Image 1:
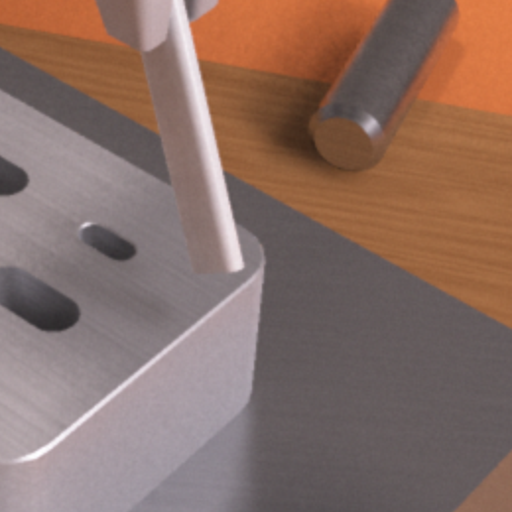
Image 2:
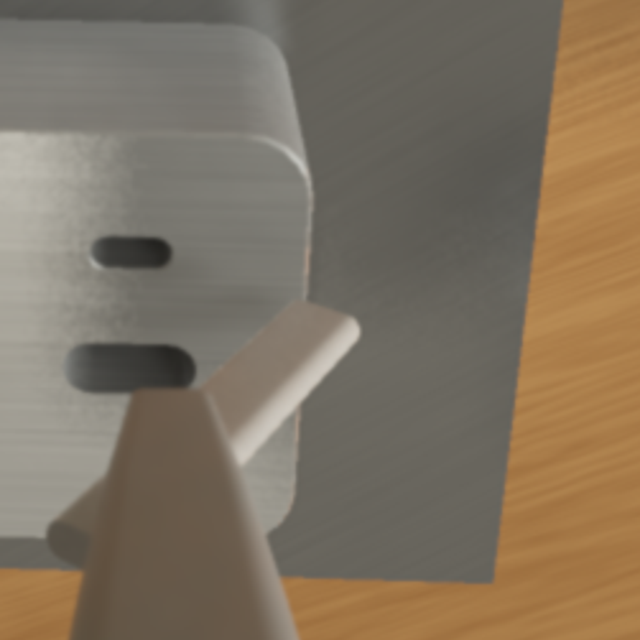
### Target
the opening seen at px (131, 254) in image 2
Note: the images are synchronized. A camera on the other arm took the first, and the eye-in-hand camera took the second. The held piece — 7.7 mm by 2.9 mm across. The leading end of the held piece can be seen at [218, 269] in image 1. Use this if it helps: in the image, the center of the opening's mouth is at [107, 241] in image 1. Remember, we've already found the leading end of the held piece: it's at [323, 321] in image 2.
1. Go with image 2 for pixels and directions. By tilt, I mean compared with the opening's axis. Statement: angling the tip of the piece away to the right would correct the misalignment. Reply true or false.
false
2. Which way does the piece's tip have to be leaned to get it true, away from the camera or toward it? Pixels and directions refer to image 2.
Toward
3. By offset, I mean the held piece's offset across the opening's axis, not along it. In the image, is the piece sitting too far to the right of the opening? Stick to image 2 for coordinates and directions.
Yes
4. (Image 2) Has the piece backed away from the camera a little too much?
Yes
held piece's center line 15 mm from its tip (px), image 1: [191, 153]
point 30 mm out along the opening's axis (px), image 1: [108, 55]
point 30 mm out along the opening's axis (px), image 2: [124, 473]
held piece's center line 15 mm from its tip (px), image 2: [260, 384]
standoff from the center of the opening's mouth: 8.1 mm
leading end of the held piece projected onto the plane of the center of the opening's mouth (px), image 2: [313, 270]
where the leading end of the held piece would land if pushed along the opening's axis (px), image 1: [214, 315]
